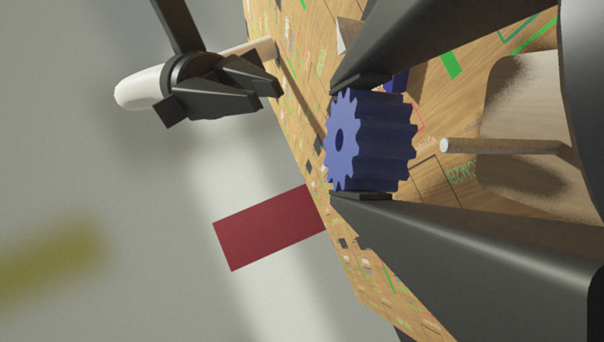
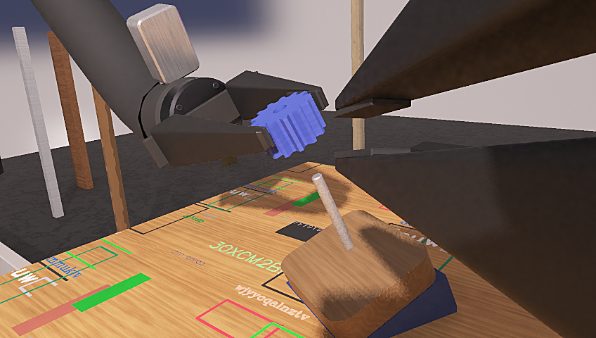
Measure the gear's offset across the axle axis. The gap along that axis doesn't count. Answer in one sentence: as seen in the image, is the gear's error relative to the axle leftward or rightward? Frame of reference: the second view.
Its error is leftward.
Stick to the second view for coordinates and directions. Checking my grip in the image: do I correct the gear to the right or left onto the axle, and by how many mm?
Right, 1 mm
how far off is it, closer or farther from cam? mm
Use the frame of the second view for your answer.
farther, 3 mm
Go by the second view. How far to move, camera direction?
3 mm toward the camera.
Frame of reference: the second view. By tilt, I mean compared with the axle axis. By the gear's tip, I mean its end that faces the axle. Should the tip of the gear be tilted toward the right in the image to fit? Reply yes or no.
no
